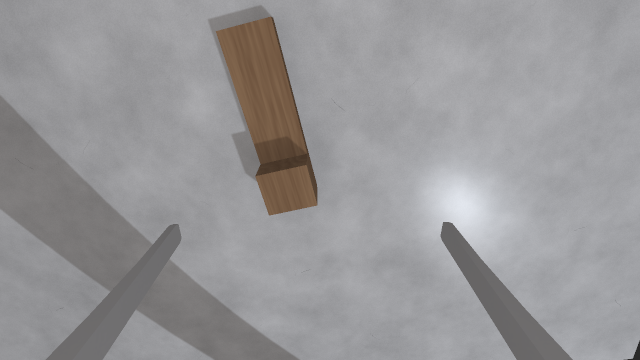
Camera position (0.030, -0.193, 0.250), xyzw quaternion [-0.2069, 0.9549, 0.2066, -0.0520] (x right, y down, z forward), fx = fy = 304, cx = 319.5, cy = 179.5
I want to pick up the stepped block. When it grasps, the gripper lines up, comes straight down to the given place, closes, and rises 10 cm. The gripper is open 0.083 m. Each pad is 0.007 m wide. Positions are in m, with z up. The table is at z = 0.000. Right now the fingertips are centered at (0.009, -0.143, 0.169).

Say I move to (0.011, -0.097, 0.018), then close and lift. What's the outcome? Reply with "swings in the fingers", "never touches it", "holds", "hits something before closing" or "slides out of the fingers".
holds

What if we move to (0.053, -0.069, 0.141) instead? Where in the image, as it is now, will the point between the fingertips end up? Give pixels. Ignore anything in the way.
(160, 285)

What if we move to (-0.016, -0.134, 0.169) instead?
(369, 275)

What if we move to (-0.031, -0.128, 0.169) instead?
(397, 299)

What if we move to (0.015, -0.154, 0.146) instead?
(308, 165)

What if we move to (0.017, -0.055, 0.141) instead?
(227, 327)

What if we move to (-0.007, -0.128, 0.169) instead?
(337, 279)

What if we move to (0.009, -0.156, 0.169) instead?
(329, 195)

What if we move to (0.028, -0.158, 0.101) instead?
(291, 114)
